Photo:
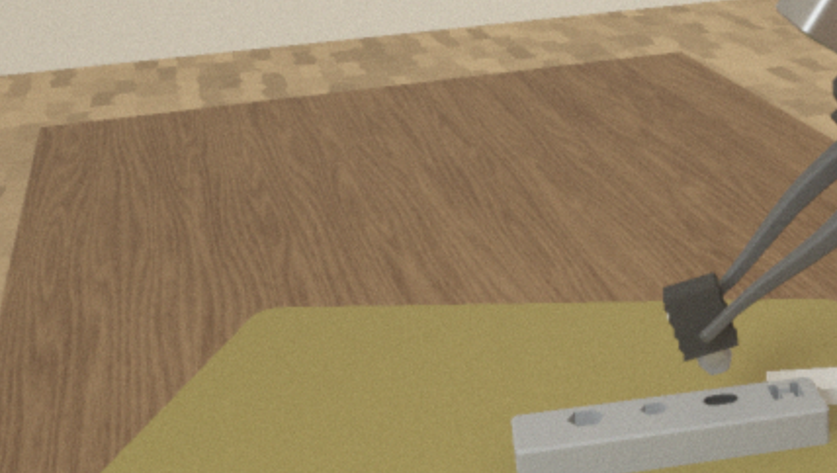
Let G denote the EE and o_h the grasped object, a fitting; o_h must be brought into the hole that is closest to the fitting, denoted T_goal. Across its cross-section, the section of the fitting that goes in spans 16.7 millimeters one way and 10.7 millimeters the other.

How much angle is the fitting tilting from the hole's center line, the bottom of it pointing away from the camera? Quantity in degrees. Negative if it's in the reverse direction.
6

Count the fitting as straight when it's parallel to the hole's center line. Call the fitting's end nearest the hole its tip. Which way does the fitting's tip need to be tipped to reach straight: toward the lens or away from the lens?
Toward the lens, by 6°.

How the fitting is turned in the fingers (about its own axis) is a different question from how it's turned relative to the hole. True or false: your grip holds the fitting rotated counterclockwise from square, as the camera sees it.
False

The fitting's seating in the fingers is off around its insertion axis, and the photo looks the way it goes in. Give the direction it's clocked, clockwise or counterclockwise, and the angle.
clockwise, 15°

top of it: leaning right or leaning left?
left

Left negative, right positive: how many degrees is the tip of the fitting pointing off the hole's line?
15°

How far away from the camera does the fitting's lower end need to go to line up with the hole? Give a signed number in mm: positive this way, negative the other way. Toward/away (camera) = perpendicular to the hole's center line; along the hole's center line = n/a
0.0

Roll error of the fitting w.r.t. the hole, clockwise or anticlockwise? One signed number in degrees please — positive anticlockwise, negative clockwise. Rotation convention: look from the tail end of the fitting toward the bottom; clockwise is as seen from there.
-9

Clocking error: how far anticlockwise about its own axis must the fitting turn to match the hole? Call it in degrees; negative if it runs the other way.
9

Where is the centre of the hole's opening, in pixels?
(720, 399)

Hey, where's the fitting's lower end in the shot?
(719, 369)

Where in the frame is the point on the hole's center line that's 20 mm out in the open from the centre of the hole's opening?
(718, 361)

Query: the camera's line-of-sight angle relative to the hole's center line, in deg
63°

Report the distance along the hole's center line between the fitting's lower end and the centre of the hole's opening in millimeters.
15.8 mm

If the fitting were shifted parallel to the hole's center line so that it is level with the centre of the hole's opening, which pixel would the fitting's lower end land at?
(720, 399)
